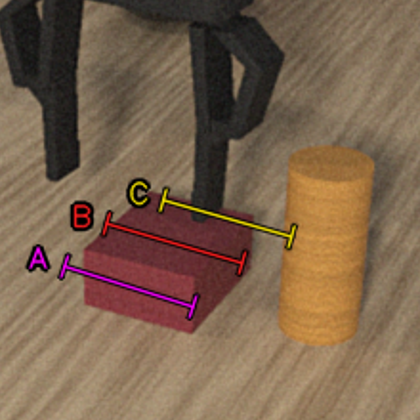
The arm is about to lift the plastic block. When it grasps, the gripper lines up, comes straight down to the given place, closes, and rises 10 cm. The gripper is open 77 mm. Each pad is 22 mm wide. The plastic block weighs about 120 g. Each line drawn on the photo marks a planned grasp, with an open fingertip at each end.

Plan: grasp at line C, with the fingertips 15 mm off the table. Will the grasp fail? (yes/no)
yes
